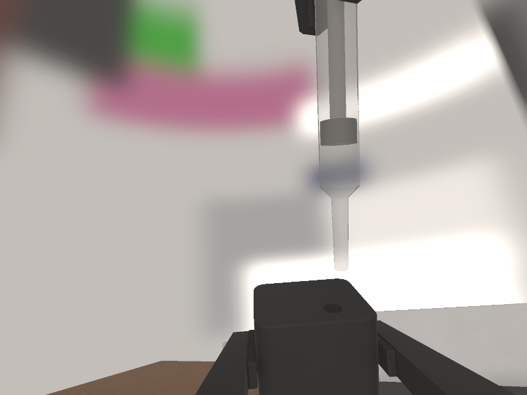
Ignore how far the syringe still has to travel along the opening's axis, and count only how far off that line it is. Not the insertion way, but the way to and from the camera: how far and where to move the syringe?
1.1 mm closer to the camera

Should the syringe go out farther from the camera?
No

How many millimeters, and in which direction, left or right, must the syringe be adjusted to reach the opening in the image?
2.7 mm, left

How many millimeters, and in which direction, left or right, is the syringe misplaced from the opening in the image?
2.7 mm, right

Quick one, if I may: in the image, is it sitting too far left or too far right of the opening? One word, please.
right
